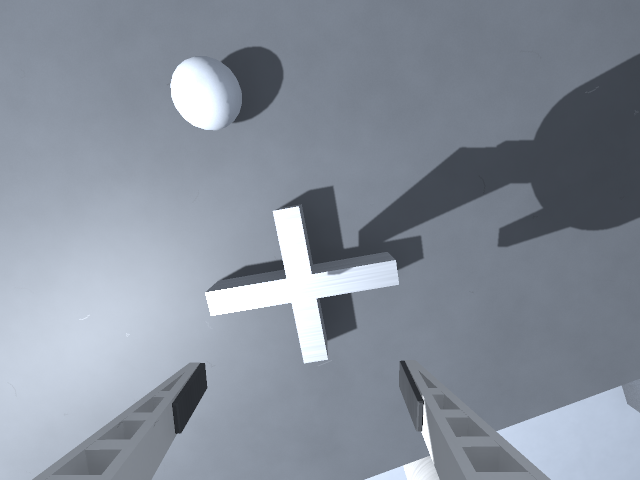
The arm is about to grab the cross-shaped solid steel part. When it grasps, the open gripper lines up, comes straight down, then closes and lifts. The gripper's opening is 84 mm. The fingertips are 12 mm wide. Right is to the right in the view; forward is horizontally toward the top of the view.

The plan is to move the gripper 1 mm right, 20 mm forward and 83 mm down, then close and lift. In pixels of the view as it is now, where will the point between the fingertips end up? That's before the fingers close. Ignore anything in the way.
[311, 274]

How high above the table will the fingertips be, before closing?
8 mm

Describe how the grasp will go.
A finger hits the cross-shaped solid steel part on the way in.

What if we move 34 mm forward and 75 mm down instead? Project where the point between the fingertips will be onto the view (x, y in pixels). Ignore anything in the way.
[309, 257]

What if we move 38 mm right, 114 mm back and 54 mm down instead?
[365, 477]

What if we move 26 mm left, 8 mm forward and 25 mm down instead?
[254, 329]

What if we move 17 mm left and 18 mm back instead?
[265, 409]

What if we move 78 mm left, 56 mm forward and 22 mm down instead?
[142, 237]

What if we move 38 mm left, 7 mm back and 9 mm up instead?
[209, 401]

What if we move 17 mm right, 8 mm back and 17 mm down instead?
[339, 366]
